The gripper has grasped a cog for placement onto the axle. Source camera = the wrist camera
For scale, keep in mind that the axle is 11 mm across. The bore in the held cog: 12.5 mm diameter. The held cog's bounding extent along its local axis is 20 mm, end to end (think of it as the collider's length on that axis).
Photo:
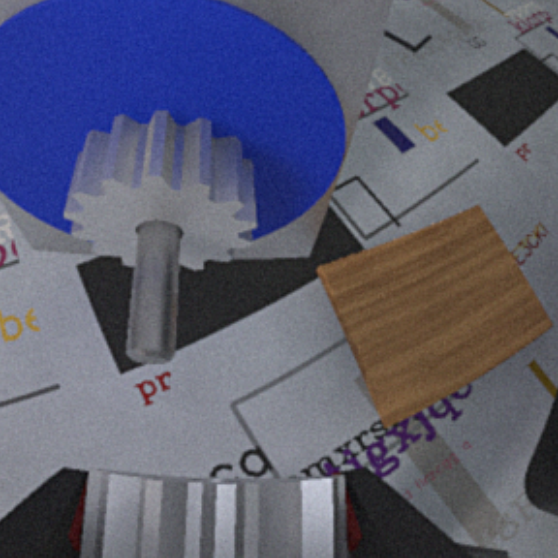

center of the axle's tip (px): [150, 360]
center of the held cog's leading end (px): [216, 480]
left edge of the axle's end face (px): [131, 359]
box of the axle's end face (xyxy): [131, 356, 168, 364]
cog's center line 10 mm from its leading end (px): [214, 524]
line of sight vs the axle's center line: 78 degrees
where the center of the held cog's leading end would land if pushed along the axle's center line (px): [216, 360]
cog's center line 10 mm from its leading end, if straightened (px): [216, 524]

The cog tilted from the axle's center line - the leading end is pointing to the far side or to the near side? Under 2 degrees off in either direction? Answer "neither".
neither

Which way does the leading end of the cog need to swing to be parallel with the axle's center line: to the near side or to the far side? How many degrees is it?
1 degree to the near side

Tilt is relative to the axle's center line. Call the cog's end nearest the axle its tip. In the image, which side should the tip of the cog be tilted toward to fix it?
Left
